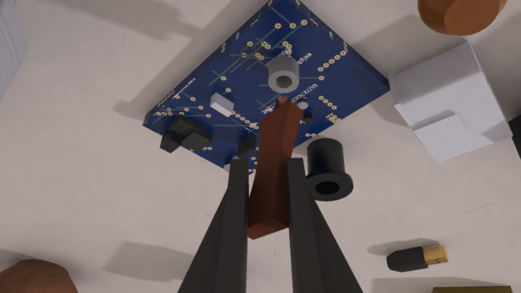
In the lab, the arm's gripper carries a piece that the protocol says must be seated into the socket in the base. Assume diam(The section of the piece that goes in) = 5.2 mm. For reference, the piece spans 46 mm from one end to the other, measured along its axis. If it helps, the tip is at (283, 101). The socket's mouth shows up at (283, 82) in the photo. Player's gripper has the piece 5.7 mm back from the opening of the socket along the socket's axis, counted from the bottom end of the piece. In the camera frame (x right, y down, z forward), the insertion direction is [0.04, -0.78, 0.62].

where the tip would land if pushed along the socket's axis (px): (283, 88)
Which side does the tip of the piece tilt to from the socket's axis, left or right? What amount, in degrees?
6° right
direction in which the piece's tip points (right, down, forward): [0.15, -0.78, 0.60]
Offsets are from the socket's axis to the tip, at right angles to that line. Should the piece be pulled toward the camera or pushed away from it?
pulled
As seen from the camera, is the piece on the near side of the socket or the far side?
far
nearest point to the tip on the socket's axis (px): (283, 94)
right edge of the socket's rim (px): (292, 82)
